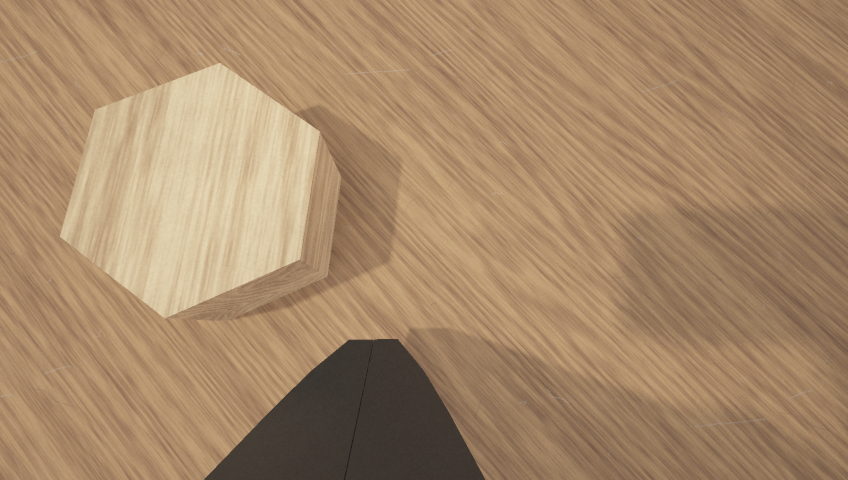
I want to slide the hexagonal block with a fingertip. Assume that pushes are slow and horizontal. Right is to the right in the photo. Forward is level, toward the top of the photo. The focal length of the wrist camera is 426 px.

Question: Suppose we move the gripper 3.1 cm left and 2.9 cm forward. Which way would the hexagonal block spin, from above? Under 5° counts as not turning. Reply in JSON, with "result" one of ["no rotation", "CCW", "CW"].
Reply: {"result": "no rotation"}
